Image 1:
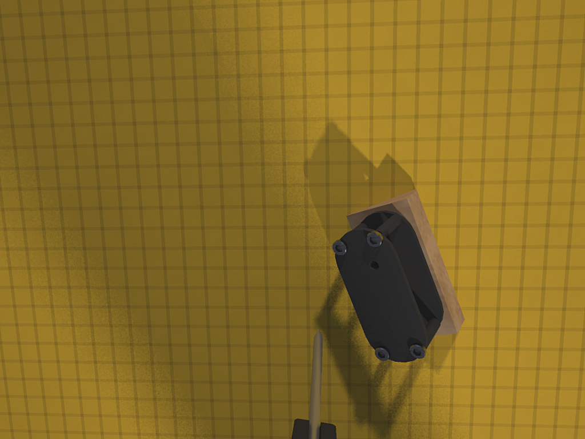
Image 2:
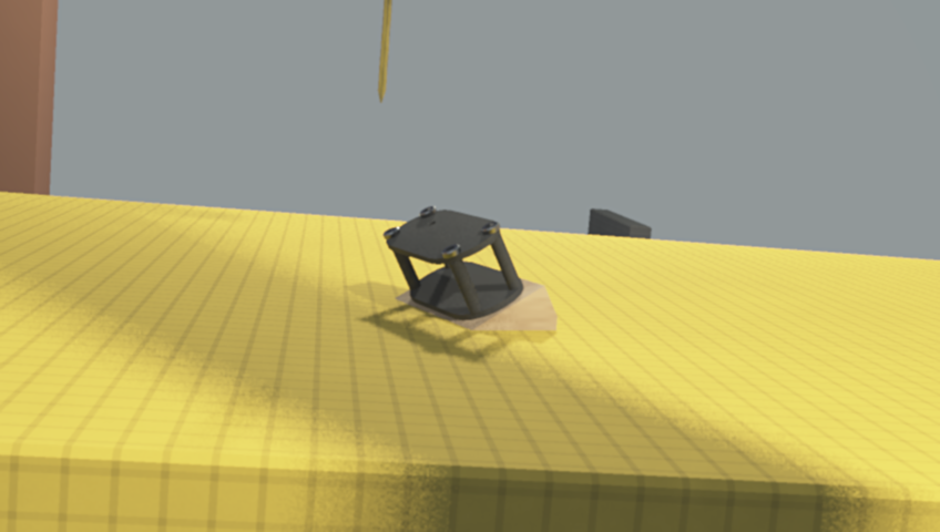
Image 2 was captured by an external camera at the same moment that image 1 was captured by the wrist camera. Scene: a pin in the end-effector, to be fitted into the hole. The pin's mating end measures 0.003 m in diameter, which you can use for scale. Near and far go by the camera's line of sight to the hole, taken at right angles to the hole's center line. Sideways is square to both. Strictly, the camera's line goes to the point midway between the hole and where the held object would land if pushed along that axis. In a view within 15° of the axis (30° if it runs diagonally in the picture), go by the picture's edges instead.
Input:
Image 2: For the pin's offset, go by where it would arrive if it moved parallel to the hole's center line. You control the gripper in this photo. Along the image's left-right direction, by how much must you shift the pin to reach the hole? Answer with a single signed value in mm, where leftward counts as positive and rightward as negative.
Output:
+1 mm
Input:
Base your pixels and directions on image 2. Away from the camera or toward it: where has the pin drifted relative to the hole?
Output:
Toward it
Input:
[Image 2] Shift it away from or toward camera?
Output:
Away
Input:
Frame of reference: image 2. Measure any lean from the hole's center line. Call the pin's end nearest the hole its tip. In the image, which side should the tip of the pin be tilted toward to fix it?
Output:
Right
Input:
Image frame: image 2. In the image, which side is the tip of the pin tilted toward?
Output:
Left
